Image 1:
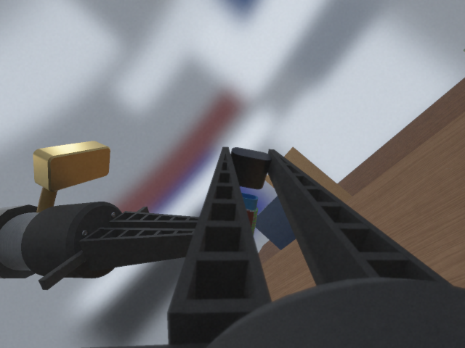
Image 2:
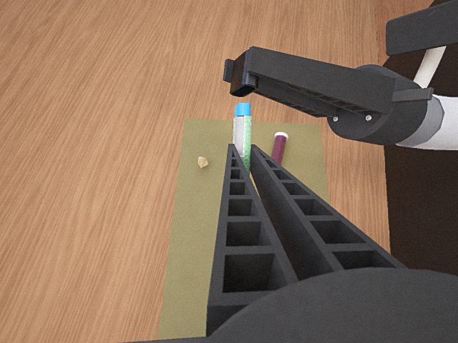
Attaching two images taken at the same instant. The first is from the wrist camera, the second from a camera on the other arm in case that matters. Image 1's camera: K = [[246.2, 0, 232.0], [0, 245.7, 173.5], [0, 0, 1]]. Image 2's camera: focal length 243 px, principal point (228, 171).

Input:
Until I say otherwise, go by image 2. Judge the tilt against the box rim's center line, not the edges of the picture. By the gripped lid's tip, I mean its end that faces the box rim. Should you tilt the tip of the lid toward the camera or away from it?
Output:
away
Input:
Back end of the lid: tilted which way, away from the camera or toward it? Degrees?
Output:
Away from the camera, 9°
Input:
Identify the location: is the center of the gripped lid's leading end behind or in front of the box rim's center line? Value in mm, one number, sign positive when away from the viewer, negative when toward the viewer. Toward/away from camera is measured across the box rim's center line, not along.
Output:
-0.1
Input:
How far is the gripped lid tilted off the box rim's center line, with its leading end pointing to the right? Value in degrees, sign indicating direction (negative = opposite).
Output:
-6
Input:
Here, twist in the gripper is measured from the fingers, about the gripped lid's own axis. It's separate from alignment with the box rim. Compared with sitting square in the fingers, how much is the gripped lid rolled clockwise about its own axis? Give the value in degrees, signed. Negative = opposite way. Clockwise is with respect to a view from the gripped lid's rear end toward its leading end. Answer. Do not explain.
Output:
5
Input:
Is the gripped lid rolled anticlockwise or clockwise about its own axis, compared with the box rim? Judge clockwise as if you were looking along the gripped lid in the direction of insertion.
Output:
anticlockwise
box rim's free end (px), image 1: (242, 194)
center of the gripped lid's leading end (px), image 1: (243, 182)
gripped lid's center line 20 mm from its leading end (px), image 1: (250, 157)
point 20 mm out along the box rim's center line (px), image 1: (246, 168)
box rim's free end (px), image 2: (242, 105)
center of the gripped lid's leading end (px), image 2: (243, 91)
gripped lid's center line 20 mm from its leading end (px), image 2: (246, 63)
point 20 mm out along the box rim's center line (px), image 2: (243, 75)
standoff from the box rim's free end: 9.4 mm
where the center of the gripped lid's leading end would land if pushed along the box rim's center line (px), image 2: (242, 105)
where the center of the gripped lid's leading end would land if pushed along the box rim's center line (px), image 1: (242, 194)
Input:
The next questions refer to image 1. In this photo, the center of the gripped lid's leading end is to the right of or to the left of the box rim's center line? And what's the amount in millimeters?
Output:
left, 0.1 mm
